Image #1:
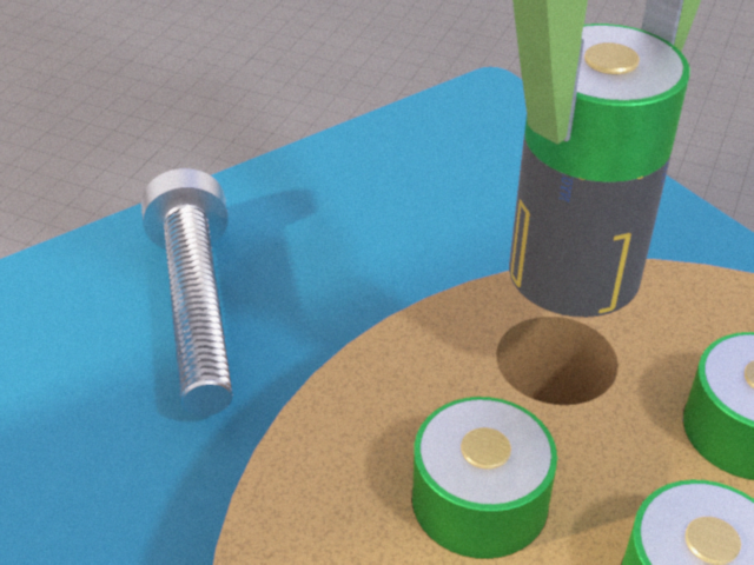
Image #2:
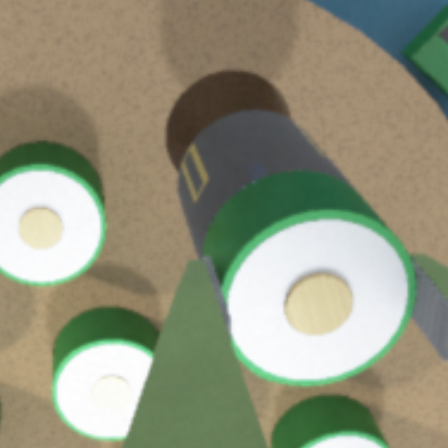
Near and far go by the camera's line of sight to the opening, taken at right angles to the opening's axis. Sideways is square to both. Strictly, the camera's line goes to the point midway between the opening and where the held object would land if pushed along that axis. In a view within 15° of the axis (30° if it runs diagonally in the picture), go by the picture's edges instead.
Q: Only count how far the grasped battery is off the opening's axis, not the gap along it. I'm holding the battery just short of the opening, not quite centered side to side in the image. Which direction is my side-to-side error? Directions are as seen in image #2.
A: Leftward.
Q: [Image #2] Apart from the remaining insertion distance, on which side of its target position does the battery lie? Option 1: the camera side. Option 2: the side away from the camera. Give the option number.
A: 2
